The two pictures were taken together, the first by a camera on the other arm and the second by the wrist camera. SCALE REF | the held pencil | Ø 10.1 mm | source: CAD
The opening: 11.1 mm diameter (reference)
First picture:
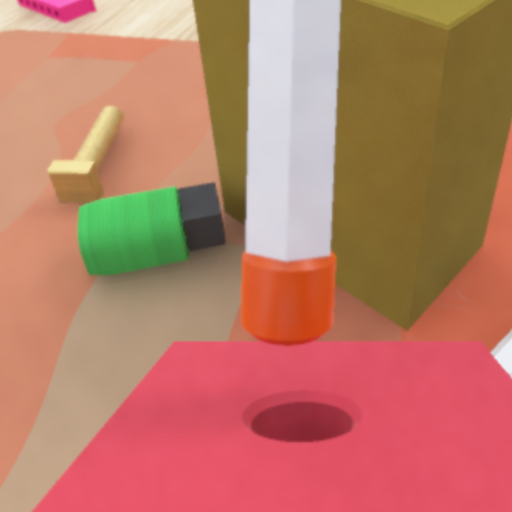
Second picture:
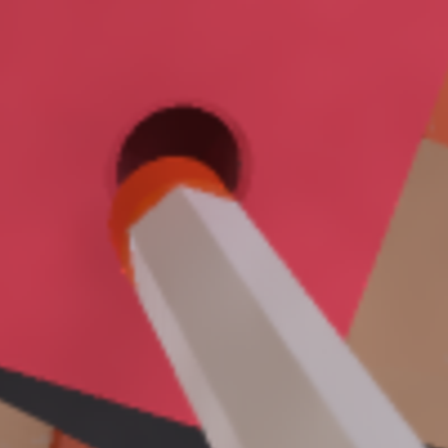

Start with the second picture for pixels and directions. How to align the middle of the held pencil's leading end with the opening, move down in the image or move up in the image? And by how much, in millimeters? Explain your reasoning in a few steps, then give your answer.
Leading end at x=167, y=214, opening at x=179, y=170
Gap along the axis ≈ 9.0 mm
Pushed straight in, it lands at x=163, y=185
Its miss has a component of 14.6 px down in the image
Scale that way ≈ 11.25 px/mm
Offset = 14.6 / 11.25 = 1.3 mm
Answer: up, 1.3 mm
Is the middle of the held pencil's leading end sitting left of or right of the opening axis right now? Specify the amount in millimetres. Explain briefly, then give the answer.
Leading end at x=167, y=214, opening at x=179, y=170
Gap along the axis ≈ 9.0 mm
Pushed straight in, it lands at x=163, y=185
Its miss has a component of 15.7 px left
Scale that way ≈ 11.32 px/mm
Offset = 15.7 / 11.32 = 1.4 mm
Answer: left, 1.4 mm
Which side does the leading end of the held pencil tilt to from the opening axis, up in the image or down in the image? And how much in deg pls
up, 1°
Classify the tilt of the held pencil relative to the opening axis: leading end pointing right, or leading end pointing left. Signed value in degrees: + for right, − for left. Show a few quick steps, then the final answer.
Leading end at x=167, y=214
30 mm back along its center line: x=243, y=337
If it were straight, that would be at x=181, y=338
The difference has a component of 62.6 px right
At about 14.92 px/mm, that's 62.6 / 14.92 = 4.2 mm
Its tail end leans asin(4.2 / 30) = 8° that way, so its leading end points left
Answer: -8
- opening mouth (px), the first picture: x=302, y=413
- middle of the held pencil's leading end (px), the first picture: x=287, y=329
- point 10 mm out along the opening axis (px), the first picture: x=302, y=322
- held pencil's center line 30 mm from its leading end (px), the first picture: x=295, y=51
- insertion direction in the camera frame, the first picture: [0.00, 1.00, 0.02]
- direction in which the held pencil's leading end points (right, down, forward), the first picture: [-0.04, 0.99, 0.16]
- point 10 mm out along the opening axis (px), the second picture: x=184, y=200
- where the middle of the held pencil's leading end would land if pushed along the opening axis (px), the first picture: x=287, y=410
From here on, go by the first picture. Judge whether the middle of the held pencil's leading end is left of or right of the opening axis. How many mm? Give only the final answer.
left, 1.7 mm
